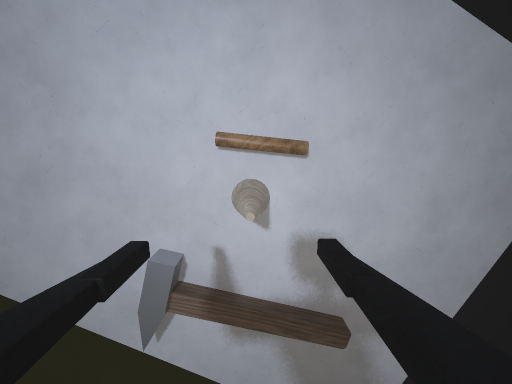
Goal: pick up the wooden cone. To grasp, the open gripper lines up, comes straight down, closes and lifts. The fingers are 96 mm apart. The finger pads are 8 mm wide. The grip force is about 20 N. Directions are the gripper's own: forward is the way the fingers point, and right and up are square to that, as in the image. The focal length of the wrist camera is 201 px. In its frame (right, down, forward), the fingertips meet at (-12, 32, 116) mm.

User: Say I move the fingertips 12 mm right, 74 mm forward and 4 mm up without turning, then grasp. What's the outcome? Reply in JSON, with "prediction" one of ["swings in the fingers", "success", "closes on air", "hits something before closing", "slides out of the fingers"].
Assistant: {"prediction": "success"}

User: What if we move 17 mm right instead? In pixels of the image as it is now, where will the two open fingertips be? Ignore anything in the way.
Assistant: (180, 248) and (346, 246)

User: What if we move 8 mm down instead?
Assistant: (151, 262) and (316, 259)

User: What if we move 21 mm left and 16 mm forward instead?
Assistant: (130, 238) and (277, 236)

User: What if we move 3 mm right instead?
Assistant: (155, 249) and (322, 246)

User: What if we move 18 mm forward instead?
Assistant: (163, 236) and (308, 235)

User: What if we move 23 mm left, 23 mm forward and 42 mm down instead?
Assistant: (139, 290) and (272, 288)

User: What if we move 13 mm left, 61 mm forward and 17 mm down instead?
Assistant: (171, 236) and (279, 235)

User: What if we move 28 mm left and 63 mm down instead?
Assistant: (113, 345) and (267, 341)
